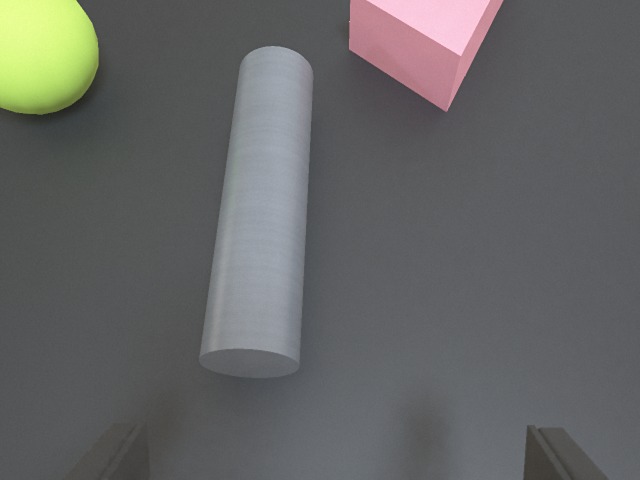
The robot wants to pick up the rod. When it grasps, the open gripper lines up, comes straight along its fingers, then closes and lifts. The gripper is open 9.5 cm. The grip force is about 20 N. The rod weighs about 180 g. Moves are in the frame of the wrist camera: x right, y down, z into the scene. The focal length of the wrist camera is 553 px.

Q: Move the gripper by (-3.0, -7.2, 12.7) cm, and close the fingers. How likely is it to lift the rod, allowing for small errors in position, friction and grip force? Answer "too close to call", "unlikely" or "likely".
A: likely

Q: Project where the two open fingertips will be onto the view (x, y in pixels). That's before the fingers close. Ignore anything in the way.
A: (167, 202) and (363, 202)

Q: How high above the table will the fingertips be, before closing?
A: 1.3 cm
